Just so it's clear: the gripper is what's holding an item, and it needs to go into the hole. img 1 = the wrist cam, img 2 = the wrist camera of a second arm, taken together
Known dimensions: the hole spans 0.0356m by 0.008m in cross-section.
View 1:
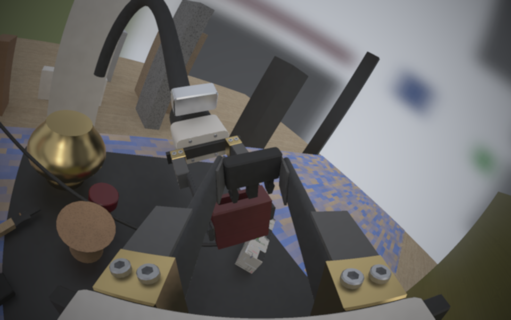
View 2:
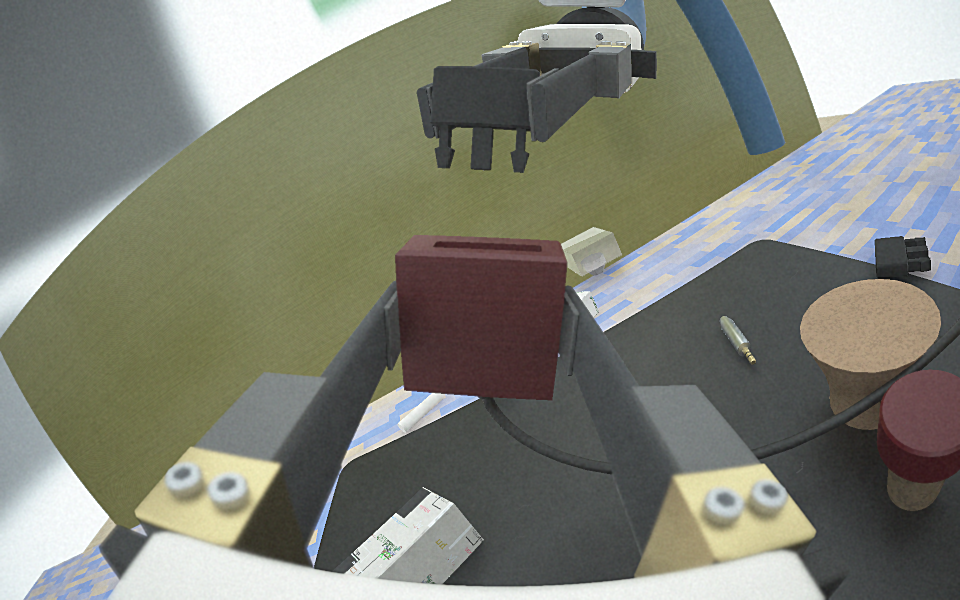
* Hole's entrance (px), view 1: (236, 197)
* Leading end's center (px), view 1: (251, 195)
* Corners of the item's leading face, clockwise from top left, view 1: (230, 196), (268, 186), (272, 193), (233, 203)
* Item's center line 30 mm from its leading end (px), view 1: (252, 165)
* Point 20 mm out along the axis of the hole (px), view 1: (236, 180)
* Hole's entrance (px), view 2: (487, 246)
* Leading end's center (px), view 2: (481, 170)
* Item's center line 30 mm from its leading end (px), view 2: (485, 91)
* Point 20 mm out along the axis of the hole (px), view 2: (489, 185)
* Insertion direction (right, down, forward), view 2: [-0.02, 0.92, 0.39]
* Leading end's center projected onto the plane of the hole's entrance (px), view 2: (479, 229)
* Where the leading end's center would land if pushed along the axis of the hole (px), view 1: (251, 214)
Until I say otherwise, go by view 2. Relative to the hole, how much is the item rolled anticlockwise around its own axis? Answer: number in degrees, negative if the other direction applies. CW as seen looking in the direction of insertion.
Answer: -2
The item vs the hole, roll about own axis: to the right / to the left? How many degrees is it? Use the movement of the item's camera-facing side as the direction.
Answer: Left, 2 deg
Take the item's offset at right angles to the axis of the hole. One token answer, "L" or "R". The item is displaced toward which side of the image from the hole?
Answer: L
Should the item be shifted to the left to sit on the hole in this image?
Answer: No
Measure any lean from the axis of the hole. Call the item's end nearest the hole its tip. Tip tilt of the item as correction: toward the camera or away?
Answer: As correction, the tip should be tilted 6° away from the camera.
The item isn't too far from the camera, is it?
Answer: Yes, it is.
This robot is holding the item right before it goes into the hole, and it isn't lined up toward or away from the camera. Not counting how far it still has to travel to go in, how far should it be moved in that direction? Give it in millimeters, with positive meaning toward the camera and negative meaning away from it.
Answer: +23.8 mm
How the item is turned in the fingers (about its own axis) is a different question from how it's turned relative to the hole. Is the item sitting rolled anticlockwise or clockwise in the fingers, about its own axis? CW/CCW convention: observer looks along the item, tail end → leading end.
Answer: Anticlockwise
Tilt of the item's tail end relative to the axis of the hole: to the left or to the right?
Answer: Right
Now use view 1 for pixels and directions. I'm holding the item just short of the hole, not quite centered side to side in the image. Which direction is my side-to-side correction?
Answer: Leftward.
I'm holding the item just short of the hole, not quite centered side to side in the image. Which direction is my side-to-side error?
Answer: Rightward.
